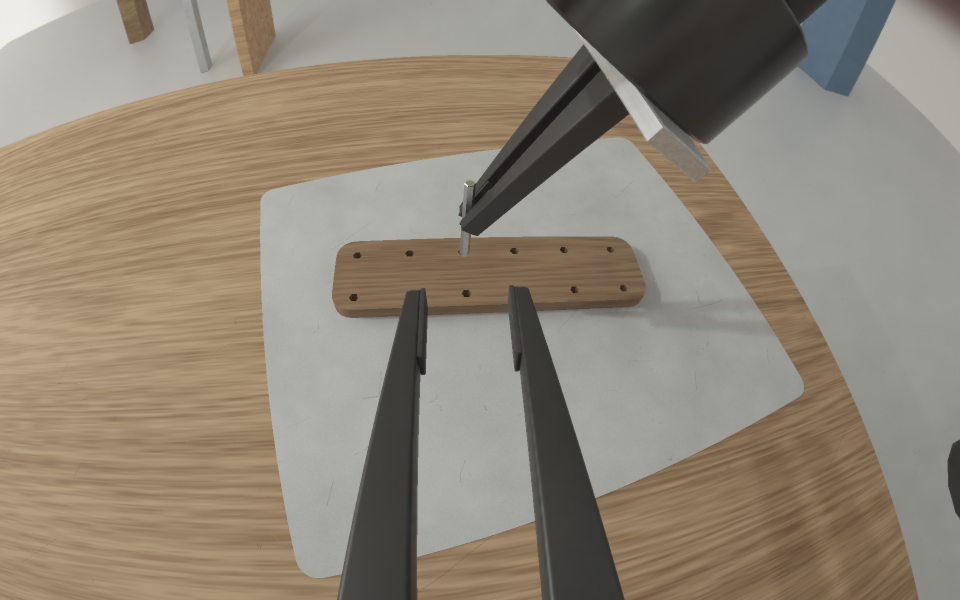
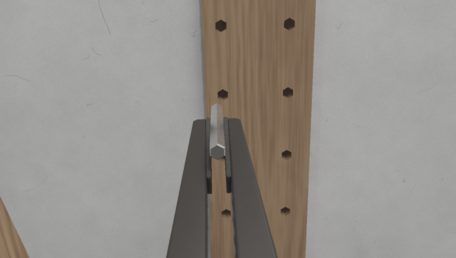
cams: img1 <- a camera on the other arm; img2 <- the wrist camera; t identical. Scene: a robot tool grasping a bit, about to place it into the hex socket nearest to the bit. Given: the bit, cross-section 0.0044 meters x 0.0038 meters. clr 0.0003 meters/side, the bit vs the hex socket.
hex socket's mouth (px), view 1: [466, 293]
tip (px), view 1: [464, 253]
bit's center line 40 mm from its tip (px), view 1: [470, 183]
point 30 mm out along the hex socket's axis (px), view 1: [469, 253]
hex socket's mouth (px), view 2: [222, 95]
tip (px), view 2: [216, 109]
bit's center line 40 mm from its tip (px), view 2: [217, 151]
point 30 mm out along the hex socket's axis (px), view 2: [224, 114]
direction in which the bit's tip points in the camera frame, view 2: [-0.03, -0.31, 0.95]
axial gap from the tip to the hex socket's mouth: 33.4 mm
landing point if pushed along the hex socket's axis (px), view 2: [216, 88]
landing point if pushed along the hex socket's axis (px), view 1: [461, 298]
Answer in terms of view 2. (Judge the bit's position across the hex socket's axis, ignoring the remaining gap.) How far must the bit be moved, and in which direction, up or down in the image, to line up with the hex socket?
2.8 mm down
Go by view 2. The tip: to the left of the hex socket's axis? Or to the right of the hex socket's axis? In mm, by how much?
left, 2.8 mm
